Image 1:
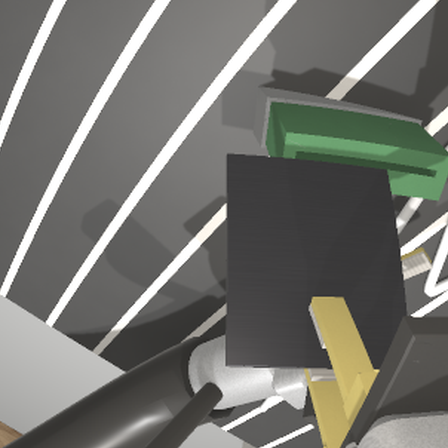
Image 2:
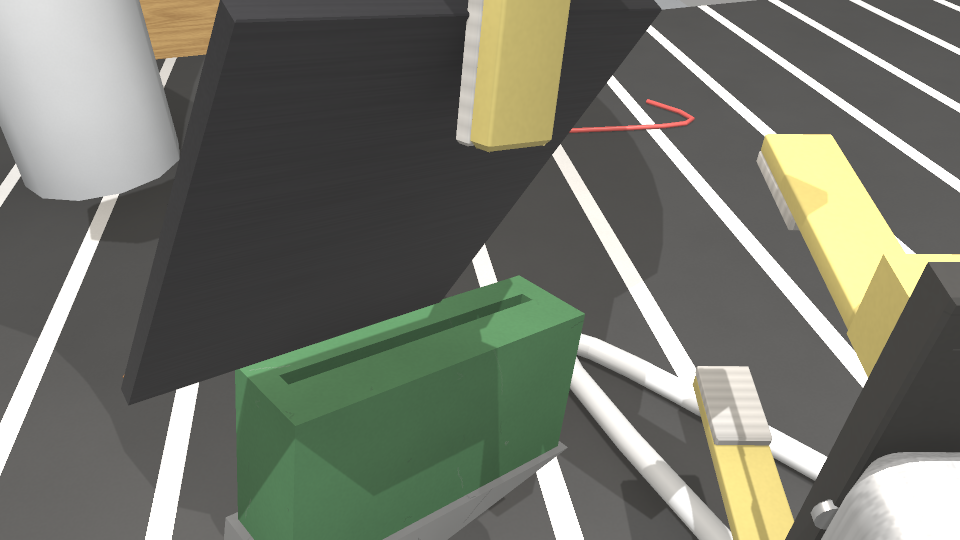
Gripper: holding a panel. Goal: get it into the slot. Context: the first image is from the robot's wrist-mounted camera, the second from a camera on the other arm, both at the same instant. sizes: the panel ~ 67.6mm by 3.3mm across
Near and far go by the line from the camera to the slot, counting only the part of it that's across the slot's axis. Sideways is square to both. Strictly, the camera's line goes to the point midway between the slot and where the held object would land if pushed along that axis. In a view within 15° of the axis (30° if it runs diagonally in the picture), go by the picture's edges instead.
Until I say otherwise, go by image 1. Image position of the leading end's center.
[309, 162]

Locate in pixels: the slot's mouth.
[370, 163]

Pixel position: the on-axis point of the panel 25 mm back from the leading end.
[315, 216]

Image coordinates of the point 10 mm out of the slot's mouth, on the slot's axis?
[378, 174]

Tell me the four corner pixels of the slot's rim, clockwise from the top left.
[296, 150], [437, 170], [434, 177], [295, 158]

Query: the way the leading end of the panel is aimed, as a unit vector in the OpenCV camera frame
[0.04, -0.97, 0.24]

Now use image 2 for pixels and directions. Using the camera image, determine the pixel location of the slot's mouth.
[420, 333]

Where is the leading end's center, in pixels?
[302, 340]

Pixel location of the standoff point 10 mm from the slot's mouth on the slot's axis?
[424, 293]

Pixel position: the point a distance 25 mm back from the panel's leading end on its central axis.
[342, 268]

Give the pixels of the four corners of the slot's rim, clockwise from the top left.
[279, 375], [522, 293], [532, 299], [288, 384]

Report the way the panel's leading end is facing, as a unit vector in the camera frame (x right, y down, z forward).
[-0.44, 0.56, 0.70]

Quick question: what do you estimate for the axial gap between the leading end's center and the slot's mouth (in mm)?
7

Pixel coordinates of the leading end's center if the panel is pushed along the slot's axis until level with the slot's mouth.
[301, 371]

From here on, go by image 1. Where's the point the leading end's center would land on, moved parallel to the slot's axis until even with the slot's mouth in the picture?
[305, 154]

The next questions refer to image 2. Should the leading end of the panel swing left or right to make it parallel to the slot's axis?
right

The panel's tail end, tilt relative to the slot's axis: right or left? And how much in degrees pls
17.3° right

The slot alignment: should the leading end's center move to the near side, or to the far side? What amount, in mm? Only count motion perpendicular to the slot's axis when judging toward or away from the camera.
17 mm to the far side

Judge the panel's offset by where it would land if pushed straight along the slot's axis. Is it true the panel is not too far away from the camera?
Yes

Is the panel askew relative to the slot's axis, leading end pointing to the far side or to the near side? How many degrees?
25.7° to the far side

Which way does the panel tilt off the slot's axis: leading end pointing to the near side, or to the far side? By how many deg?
25.7° to the far side

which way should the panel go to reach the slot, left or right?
right

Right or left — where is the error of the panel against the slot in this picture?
Left
